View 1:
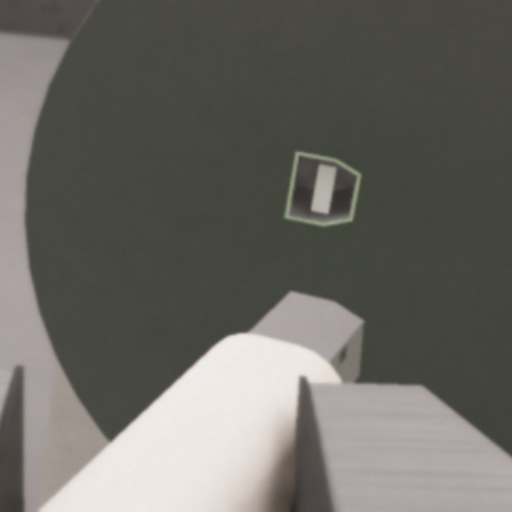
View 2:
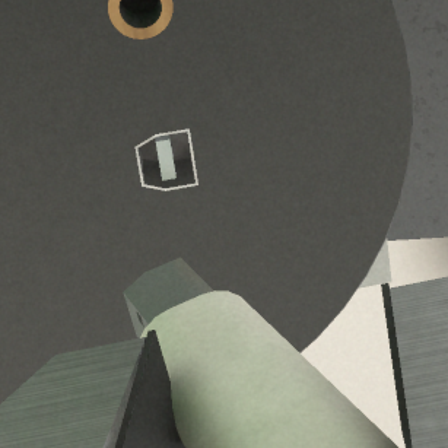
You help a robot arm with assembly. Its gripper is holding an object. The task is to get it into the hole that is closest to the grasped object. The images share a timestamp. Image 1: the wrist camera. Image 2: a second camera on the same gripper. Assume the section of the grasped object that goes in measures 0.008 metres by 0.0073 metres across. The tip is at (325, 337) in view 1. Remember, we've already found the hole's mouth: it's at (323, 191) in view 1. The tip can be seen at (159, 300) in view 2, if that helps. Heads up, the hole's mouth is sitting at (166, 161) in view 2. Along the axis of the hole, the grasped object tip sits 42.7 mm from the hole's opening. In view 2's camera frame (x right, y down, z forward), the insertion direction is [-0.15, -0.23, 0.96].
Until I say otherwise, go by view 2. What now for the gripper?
Swing the object's back end 17° left and 2° away from the camera, pivoting on its tip. Twist it 6° clockwise, as seen from its back end. Shift the object 2.6 mm right and 1.4 mm towards the camera. Then guide it straight in.
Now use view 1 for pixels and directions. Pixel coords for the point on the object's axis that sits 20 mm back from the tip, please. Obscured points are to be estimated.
(239, 434)
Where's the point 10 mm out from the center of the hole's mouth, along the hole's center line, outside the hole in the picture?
(318, 219)
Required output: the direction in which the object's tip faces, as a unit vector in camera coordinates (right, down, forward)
[0.47, -0.21, 0.86]
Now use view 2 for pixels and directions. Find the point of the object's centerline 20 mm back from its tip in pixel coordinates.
(224, 376)
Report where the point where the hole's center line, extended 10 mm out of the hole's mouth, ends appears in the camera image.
(169, 184)
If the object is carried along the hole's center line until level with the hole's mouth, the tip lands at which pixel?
(149, 172)
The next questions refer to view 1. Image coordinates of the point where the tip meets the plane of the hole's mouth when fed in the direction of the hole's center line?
(346, 186)
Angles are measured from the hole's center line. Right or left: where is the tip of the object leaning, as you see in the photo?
right
